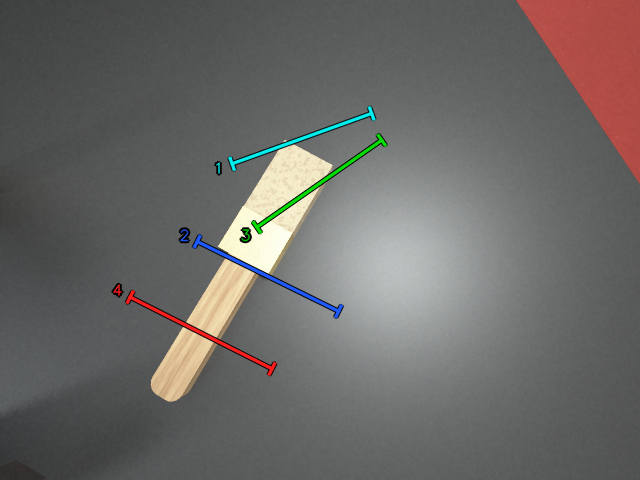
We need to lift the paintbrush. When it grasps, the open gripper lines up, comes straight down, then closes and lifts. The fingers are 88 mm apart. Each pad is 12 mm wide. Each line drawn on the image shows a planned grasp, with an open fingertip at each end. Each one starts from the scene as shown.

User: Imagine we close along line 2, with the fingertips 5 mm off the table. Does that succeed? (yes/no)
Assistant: yes

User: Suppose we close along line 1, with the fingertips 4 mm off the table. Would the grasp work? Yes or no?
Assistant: No

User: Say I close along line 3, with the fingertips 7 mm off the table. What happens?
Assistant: A finger hits the paintbrush on the way in.
